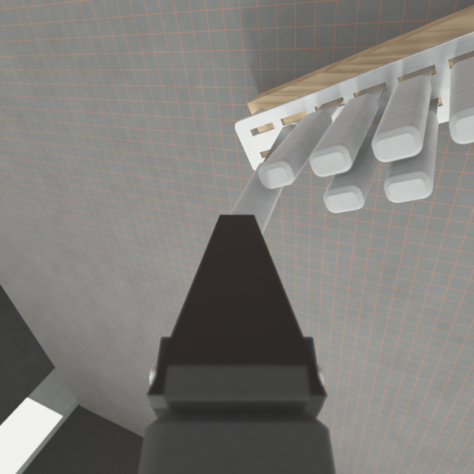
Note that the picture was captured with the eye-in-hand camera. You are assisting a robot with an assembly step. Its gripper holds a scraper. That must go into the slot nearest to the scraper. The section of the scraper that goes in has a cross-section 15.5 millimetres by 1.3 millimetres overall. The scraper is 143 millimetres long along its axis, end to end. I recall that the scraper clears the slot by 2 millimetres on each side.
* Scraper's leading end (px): [296, 125]
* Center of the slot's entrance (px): [293, 118]
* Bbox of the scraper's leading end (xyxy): [290, 123, 301, 126]
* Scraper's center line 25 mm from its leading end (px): [288, 140]
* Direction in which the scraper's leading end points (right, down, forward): [0.31, -0.61, 0.73]
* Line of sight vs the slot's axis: 25.8°
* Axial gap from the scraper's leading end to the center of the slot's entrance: 1.3 mm
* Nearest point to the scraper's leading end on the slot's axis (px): [293, 119]
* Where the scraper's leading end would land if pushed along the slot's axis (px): [296, 124]

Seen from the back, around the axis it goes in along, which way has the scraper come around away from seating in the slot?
Clockwise

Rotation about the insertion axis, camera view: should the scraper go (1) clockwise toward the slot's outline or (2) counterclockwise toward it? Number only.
2

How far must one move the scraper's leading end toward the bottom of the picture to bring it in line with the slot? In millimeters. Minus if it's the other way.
-4.0

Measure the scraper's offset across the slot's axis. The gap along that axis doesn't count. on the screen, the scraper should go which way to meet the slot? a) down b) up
b

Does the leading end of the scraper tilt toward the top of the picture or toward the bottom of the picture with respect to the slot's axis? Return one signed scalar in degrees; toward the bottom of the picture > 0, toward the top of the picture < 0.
-0.8

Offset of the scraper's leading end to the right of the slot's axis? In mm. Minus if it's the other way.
2.5

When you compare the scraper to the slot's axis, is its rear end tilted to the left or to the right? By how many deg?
6.8° right
